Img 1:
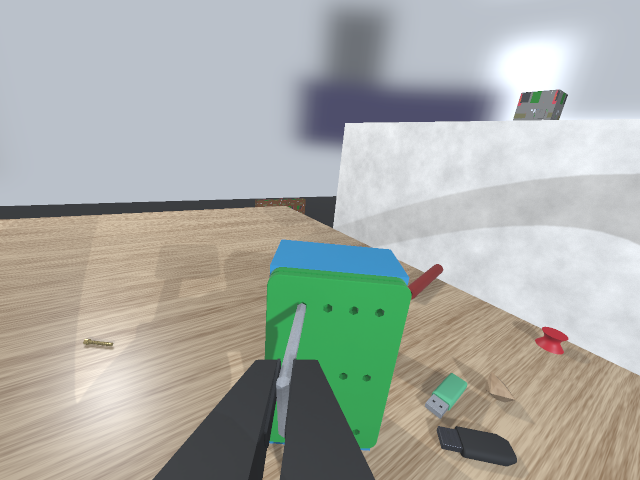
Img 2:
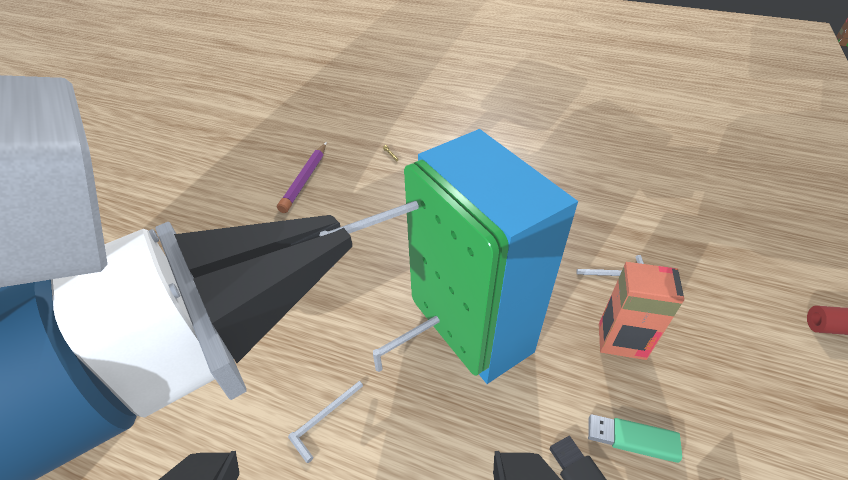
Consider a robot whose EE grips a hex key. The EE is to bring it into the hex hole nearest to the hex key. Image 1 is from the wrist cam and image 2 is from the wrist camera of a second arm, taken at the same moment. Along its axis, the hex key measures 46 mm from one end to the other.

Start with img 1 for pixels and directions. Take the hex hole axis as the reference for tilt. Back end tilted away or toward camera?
toward
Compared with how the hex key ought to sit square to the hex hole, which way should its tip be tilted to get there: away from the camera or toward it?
Toward it
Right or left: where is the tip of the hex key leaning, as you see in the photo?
right
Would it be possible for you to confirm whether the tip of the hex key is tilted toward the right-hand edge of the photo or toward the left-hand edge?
It is tilted toward the right-hand edge.
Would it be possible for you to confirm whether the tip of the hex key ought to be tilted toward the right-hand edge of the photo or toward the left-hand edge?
It ought to be tilted toward the left-hand edge.
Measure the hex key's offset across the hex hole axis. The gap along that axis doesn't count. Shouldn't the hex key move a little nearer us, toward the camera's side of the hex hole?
No
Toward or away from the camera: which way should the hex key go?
Away from the camera
